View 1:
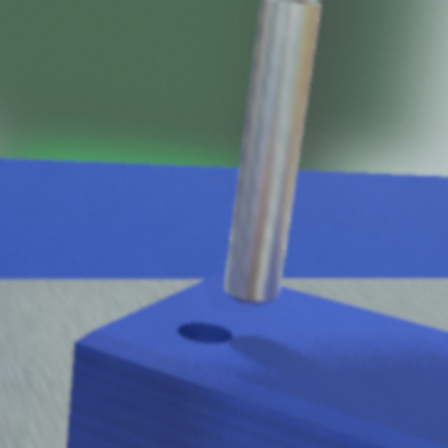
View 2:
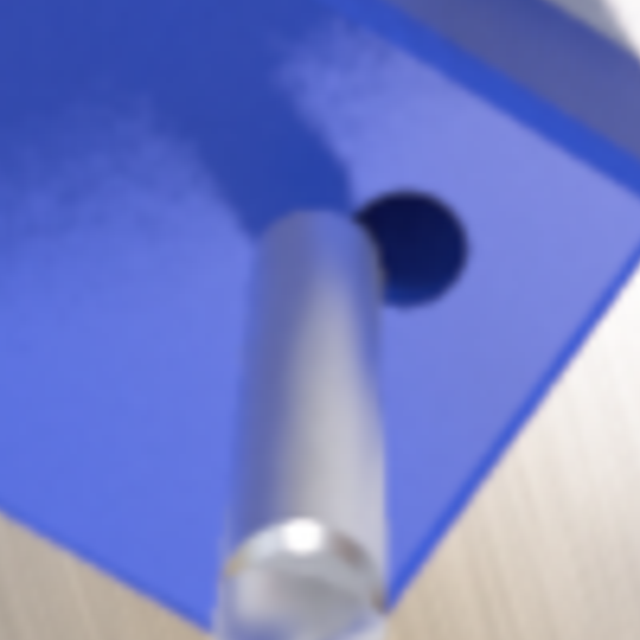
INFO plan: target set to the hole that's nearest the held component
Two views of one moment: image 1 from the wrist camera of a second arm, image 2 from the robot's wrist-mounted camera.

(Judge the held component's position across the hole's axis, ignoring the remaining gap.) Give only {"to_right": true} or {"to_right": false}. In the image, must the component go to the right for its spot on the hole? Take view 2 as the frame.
{"to_right": true}

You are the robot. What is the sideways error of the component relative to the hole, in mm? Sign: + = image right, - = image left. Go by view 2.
-5 mm

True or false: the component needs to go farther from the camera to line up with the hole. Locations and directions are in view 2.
True

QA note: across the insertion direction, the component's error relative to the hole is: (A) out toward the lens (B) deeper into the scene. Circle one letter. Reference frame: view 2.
A
